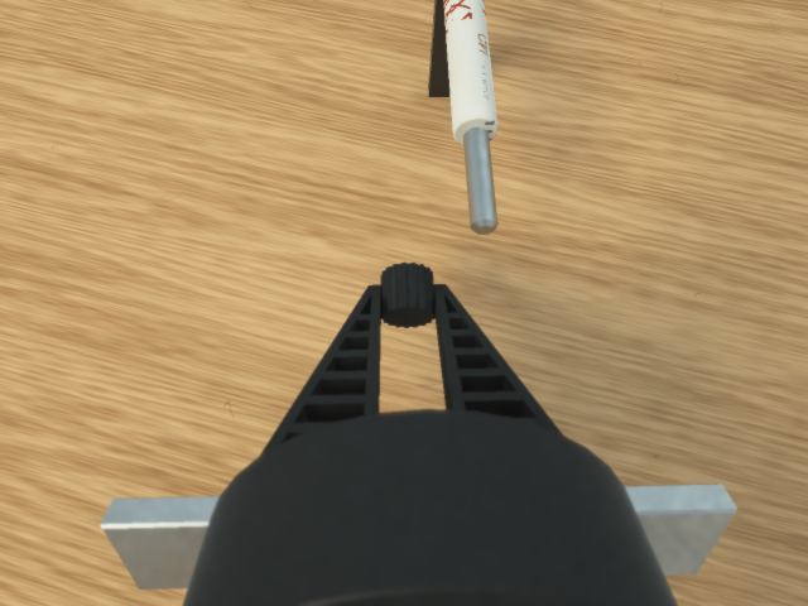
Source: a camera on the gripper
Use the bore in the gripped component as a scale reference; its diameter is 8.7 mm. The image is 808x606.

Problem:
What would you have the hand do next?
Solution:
Tilt the gripped component's back end 4° farther from the camera, pivoting on its leading end. Move the gripped component 25.4 mm right and 18.2 mm closer to the camera. Then push it straight on.
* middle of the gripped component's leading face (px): (407, 275)
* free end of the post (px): (484, 230)
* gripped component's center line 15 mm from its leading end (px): (408, 315)
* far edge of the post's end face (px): (483, 234)
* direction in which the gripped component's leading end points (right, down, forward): [-0.02, -0.91, 0.42]
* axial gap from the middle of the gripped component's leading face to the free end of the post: 5.0 mm
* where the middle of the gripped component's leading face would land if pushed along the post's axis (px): (406, 261)
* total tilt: 4°
